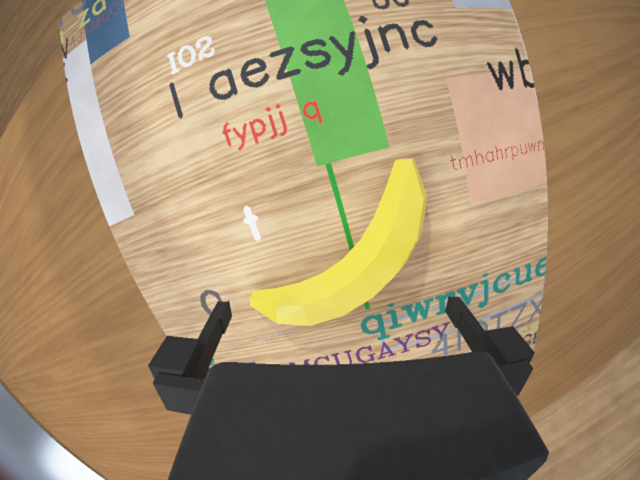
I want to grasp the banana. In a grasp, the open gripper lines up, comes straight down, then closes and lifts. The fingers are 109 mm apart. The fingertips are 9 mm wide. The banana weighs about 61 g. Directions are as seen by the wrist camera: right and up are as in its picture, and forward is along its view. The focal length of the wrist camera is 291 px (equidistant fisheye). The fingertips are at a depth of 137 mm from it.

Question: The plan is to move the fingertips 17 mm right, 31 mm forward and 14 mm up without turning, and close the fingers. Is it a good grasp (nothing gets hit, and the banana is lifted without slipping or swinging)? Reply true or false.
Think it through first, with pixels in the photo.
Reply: Open fingertips: (274, 273) and (451, 269)
Their height above the table: 9 mm
Way in: clear.
The fingers overlap it by 18 mm from their tips.
Width at the pads: 36 mm
Once gripped, the pads press on it about 10° from head-on.
Weight: about 61 g
Center of mass: (352, 267), 6 mm horizontally from the middle of where it's gripped
The pads can hold that.
Answer: true
